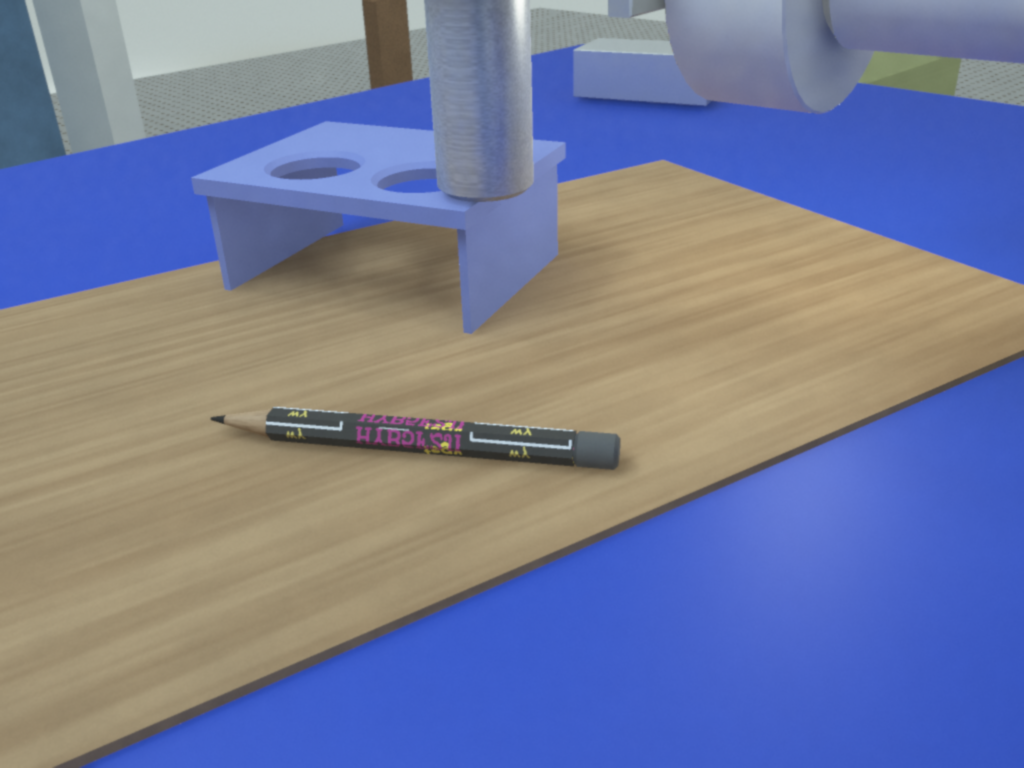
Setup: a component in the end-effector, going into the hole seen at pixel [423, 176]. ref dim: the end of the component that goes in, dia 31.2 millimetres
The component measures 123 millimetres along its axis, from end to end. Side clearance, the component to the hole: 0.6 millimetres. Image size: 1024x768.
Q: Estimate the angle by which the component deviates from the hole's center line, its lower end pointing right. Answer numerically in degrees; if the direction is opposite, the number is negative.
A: 0
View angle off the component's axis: 72°
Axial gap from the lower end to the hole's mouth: 1 mm
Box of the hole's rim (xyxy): [376, 162, 470, 191]

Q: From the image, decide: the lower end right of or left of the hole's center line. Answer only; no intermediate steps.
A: Right

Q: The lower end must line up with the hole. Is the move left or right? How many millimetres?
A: Left, 20 mm
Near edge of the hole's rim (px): (423, 190)
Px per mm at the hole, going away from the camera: 0.9
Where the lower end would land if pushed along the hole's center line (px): (485, 191)
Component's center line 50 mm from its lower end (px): (478, 25)
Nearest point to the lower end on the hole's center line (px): (423, 173)
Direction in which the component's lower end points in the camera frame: [0.04, 0.87, 0.49]
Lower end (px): (485, 188)

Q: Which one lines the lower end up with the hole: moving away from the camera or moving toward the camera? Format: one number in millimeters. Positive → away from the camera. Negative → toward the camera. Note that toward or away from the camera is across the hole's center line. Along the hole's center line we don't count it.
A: +21
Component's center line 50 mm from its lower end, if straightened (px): (478, 25)
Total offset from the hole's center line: 29 mm
